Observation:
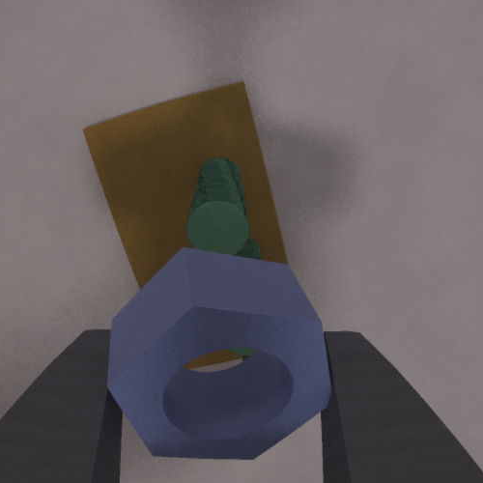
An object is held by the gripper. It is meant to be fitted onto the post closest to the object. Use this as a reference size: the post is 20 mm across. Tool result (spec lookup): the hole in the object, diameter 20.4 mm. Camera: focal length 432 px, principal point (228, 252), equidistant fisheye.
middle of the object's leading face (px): (212, 331)
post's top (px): (217, 231)
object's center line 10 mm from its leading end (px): (221, 368)
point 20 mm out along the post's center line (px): (216, 257)
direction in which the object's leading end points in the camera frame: [-0.17, -0.46, 0.87]
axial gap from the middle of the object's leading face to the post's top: 59.0 mm
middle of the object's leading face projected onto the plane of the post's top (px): (217, 223)
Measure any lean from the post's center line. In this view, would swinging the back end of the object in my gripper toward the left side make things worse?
No
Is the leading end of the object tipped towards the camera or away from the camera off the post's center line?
towards
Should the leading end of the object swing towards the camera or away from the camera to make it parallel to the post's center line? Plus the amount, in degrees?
4° away
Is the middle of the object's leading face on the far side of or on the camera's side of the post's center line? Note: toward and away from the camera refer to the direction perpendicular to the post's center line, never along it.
camera's side
